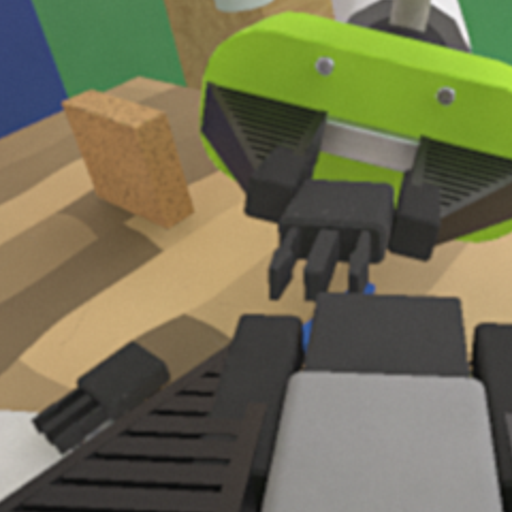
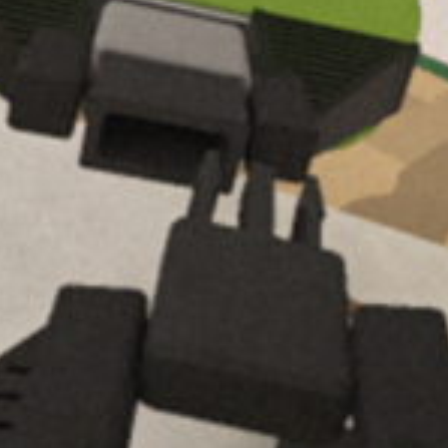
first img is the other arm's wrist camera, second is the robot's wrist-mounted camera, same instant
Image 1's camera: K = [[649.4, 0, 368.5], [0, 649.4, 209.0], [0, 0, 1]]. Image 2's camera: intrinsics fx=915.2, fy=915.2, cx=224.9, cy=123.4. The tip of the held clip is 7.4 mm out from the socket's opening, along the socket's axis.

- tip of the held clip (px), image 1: [312, 288]
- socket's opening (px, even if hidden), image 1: [388, 323]
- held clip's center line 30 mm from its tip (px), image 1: [341, 215]
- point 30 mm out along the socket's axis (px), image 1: [391, 224]
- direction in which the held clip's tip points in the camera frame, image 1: [-0.12, 0.40, -0.91]
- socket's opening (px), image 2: [163, 146]
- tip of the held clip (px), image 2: [257, 182]
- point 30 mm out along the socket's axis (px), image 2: [158, 261]
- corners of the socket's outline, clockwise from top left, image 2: [104, 110], [232, 135], [220, 180], [95, 156]
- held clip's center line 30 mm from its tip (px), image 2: [248, 335]
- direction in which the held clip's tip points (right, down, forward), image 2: [0.06, -0.49, 0.87]
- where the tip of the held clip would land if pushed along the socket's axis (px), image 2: [253, 158]
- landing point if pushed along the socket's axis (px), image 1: [307, 316]
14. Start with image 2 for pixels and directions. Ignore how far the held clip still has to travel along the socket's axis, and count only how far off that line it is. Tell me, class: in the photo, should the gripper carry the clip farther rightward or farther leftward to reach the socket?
It should carry it farther leftward.
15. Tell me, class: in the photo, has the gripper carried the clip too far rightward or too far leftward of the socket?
It has carried it too far rightward.
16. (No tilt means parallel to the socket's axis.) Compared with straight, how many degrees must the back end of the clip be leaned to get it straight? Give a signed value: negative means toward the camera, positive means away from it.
-5°
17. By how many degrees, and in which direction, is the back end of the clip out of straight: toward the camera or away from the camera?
5°, away from the camera
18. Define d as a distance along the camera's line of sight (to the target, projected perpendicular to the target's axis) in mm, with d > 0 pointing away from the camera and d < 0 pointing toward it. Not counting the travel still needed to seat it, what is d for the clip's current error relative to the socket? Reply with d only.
3
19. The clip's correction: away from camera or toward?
Toward the camera.
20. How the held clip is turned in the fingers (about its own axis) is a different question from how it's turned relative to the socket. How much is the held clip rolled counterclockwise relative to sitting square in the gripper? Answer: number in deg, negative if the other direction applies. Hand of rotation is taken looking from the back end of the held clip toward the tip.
-12
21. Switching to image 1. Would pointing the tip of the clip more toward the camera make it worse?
Yes
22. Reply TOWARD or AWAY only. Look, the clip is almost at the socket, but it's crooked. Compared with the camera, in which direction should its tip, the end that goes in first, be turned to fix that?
AWAY
